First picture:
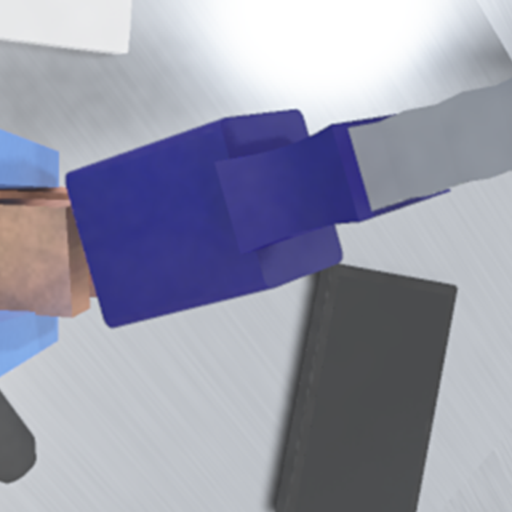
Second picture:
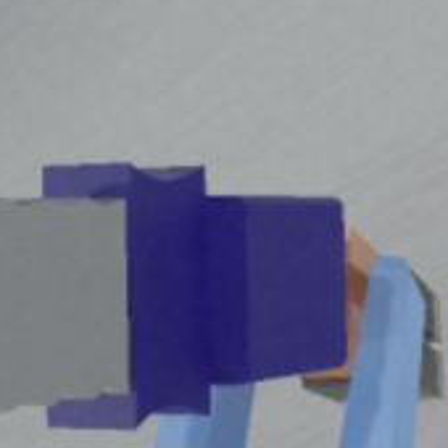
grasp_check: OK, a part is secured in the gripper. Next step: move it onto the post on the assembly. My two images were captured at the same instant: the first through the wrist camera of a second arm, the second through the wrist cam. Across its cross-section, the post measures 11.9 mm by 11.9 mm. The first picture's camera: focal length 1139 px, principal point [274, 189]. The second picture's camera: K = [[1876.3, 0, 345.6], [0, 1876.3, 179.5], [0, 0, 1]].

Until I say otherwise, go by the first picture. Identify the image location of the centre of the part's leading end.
[131, 239]
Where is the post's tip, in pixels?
[96, 250]
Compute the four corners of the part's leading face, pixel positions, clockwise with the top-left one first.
[59, 173], [154, 157], [194, 298], [104, 331]
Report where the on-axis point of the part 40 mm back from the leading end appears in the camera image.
[471, 138]
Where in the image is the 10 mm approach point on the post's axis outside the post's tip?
[179, 255]
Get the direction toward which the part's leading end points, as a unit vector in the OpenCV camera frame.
[-0.83, 0.25, 0.50]
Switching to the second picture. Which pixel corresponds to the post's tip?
[293, 286]
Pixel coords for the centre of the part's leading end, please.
[271, 283]
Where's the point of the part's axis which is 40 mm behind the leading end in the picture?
[34, 300]
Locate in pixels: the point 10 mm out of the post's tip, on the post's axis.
[274, 273]
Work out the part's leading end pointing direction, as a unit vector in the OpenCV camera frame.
[0.43, 0.02, 0.90]
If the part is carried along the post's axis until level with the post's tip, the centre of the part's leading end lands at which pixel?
[279, 288]
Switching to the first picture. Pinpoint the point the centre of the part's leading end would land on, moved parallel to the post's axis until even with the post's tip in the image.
[95, 237]
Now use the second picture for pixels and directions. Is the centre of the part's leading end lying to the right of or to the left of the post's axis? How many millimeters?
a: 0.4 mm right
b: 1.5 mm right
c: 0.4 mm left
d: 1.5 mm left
d
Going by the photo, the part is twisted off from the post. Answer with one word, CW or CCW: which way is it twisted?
CW
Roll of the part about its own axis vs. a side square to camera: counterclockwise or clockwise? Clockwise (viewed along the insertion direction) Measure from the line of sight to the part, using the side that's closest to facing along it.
Clockwise
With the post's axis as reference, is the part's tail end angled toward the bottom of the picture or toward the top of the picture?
Down
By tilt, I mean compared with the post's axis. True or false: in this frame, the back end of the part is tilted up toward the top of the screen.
False
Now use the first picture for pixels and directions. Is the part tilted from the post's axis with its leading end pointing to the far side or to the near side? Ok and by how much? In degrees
Far side, 12°
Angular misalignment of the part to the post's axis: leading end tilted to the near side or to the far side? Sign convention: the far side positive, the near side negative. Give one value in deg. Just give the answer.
+12
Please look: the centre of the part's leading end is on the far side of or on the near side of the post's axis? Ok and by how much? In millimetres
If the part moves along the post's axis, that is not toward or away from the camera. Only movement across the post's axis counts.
Near side, 0.4 mm
